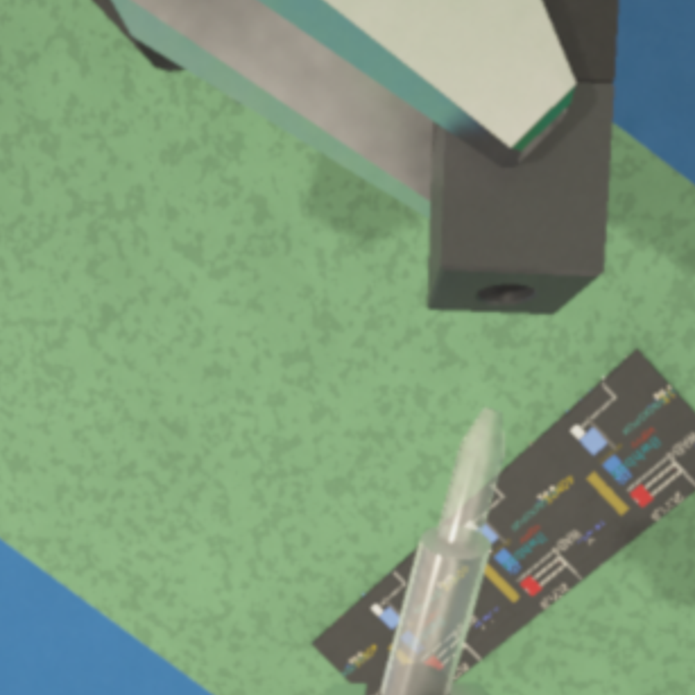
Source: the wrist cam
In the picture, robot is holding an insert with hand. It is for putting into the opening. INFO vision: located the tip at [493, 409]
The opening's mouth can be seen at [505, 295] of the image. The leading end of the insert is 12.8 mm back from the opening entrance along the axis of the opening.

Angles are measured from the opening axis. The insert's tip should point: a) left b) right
a

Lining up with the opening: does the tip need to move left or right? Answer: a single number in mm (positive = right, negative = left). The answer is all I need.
1

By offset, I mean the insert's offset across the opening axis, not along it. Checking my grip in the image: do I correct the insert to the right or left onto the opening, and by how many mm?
Right, 1 mm

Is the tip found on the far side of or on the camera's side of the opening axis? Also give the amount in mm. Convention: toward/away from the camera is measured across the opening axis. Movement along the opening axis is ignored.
6 mm to the far side

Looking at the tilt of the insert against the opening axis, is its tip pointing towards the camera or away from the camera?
Towards

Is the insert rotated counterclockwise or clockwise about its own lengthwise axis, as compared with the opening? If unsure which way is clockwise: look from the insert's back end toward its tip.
Counterclockwise

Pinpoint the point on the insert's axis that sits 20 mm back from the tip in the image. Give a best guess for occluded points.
[453, 556]

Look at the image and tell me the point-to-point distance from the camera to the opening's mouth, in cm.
9.0 cm

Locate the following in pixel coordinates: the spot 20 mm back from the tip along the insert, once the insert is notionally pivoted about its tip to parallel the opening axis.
[487, 565]

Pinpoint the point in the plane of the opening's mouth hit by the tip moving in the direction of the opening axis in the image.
[497, 307]
